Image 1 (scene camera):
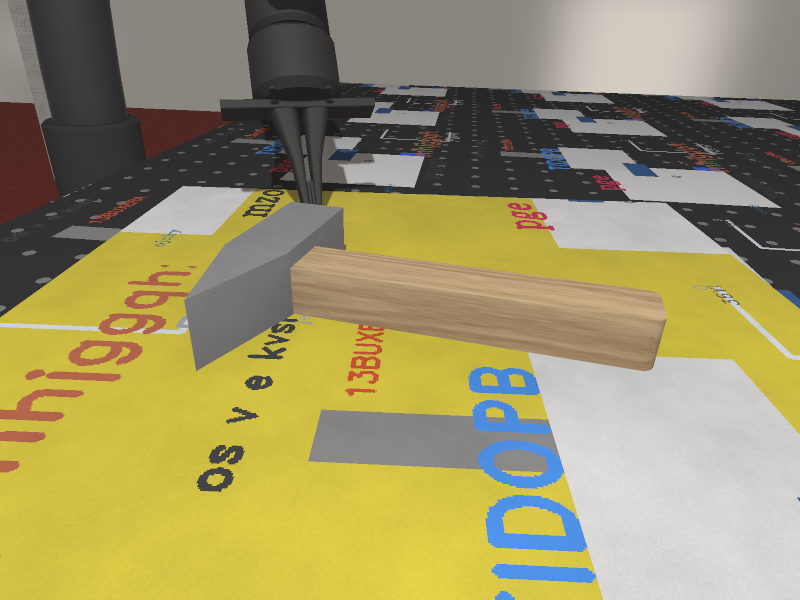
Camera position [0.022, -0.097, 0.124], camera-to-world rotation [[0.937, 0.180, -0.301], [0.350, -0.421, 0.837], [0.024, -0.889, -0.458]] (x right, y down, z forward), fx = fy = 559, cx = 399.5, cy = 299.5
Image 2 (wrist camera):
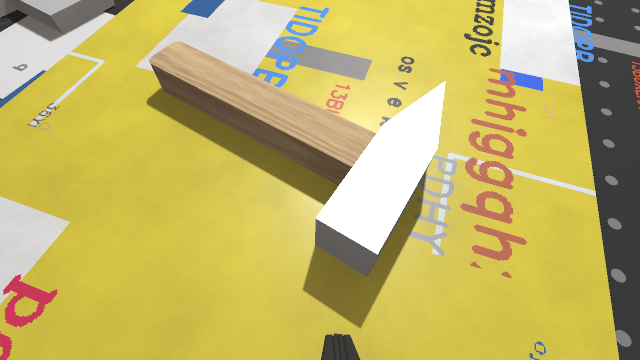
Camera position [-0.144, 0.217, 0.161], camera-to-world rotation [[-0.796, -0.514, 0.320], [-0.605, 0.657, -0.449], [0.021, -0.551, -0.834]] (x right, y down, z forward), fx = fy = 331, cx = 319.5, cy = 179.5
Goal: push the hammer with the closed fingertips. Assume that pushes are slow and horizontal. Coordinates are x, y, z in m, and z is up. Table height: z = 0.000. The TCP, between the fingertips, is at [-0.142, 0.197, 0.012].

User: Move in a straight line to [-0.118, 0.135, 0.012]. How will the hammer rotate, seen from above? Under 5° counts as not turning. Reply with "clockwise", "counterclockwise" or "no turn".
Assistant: no turn

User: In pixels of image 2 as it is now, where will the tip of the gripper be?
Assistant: [368, 209]

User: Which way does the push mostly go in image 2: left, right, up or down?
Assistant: up

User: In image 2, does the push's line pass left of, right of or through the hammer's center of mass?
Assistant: Through it
